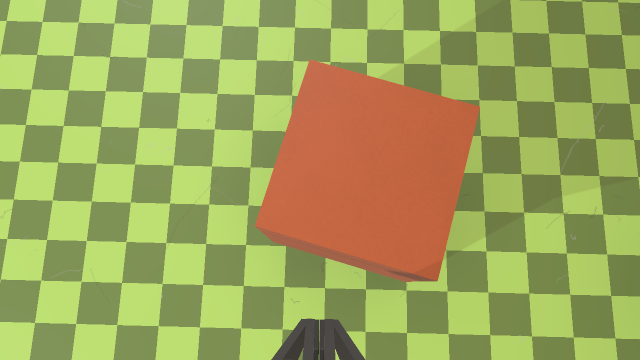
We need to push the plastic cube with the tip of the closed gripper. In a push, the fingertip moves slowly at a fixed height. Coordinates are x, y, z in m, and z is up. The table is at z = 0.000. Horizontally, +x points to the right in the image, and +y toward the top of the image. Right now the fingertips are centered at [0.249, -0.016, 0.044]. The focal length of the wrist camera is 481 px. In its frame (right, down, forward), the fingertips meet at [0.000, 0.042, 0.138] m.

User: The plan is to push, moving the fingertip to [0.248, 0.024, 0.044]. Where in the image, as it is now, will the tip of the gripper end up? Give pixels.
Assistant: [315, 189]

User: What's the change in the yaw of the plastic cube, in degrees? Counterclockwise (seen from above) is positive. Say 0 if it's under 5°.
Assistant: -17
